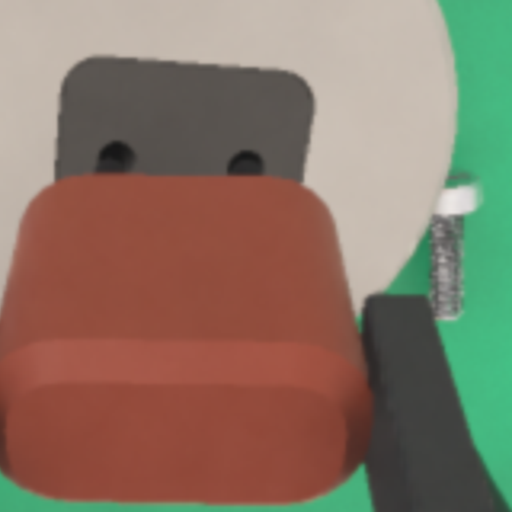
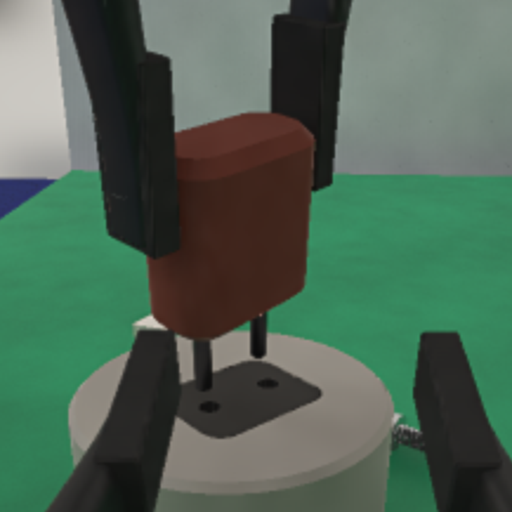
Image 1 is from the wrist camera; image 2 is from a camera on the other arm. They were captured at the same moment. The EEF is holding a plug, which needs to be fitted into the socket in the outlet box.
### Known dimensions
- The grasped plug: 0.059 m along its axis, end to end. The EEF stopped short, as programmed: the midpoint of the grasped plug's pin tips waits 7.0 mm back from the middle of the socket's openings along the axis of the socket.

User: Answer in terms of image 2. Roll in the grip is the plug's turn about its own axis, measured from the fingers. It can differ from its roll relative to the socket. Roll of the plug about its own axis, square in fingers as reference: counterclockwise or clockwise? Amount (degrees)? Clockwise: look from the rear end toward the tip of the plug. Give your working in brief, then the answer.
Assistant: Across its tip, its midline runs from (197, 391) to (263, 351)
Square in the fingers, that would run from (197, 391) to (263, 351)
So it's rolled about 0°
So: 0 degrees

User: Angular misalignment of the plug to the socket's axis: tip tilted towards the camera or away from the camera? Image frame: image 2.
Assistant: Away

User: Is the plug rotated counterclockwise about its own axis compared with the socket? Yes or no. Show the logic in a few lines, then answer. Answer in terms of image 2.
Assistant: Across its tip, its midline runs from (197, 391) to (263, 351)
Matched to the socket, that would run from (193, 388) to (266, 353)
So it's rolled about 6° counterclockwise
So: Yes
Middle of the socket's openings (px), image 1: (181, 163)
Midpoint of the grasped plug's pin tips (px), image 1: (177, 172)
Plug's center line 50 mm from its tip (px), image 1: (175, 390)
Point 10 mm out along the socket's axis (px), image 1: (190, 187)
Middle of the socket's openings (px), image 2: (239, 394)
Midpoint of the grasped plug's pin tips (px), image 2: (231, 370)
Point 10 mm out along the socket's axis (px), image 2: (239, 359)
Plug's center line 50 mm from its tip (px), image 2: (230, 176)
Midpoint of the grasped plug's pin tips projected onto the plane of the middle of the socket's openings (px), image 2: (232, 395)
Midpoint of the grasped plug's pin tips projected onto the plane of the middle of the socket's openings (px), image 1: (172, 156)
